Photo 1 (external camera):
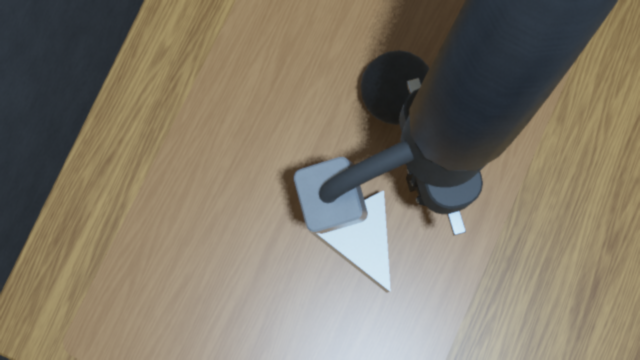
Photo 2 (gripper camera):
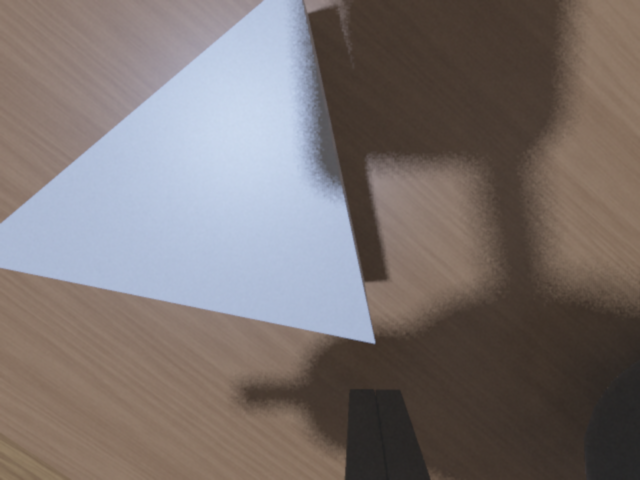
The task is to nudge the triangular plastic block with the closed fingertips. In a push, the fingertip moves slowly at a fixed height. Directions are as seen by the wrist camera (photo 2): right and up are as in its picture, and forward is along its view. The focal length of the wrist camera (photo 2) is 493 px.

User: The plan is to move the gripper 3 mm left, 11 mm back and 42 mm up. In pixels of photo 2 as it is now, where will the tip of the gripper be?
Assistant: [367, 257]

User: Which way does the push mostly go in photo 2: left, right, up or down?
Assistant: up

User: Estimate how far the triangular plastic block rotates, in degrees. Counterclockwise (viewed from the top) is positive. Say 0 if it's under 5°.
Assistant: 19
